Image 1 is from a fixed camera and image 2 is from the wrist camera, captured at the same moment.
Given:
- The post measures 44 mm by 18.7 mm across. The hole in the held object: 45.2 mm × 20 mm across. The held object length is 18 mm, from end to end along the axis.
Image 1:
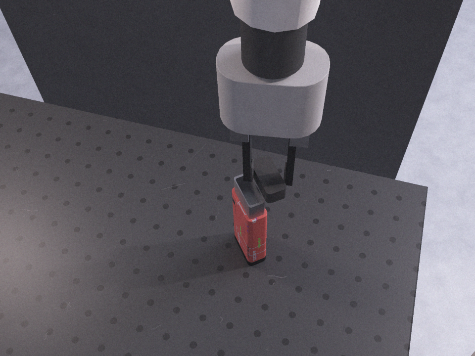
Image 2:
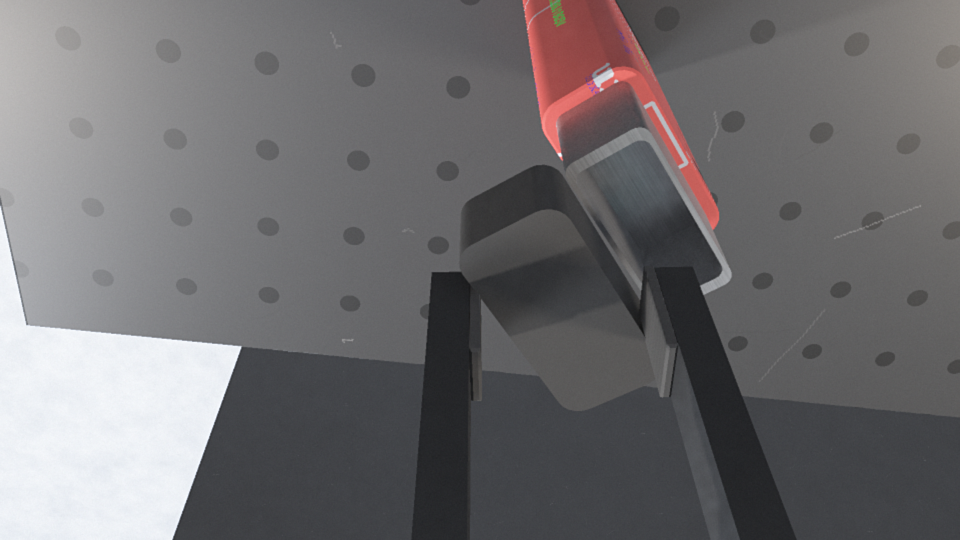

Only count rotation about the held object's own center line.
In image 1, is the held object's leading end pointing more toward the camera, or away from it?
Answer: Away
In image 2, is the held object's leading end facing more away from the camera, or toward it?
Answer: Away
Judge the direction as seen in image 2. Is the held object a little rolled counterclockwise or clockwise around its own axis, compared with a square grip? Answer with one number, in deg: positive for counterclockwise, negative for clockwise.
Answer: 30
